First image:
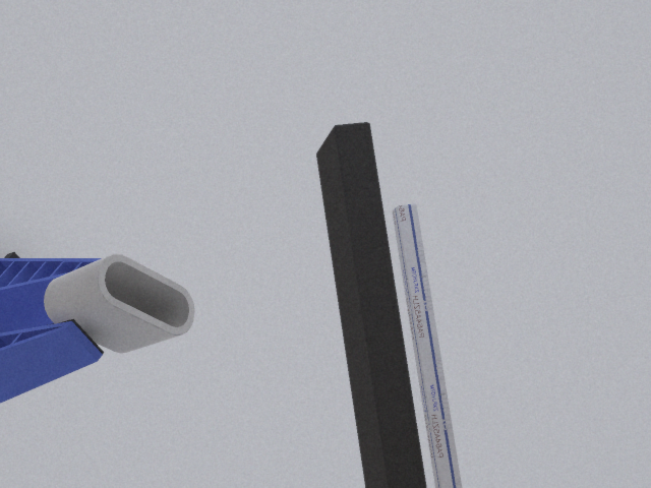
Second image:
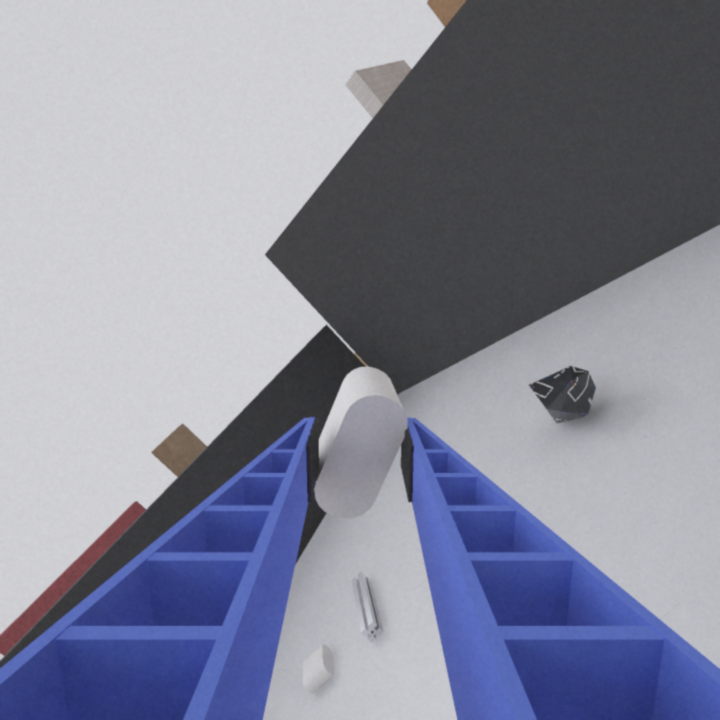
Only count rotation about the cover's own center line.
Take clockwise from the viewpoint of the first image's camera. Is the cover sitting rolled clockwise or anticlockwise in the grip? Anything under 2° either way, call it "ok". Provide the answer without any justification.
anticlockwise
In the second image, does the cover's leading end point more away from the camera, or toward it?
away
